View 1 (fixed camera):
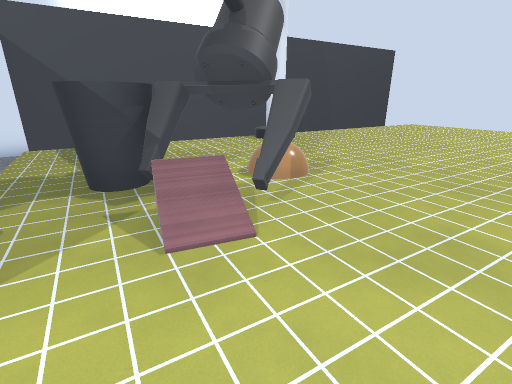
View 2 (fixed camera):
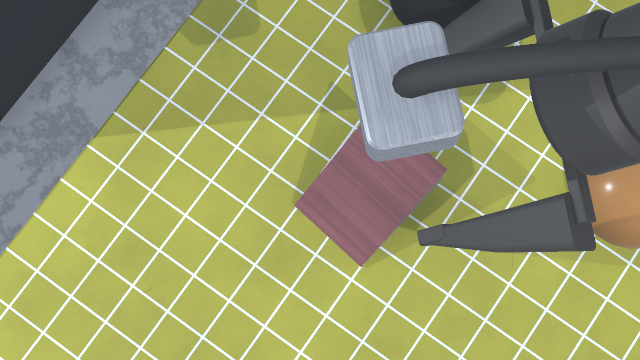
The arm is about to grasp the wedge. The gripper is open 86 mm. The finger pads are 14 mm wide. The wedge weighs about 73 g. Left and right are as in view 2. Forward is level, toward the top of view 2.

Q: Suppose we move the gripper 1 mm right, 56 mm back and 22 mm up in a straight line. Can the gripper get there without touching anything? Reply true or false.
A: false
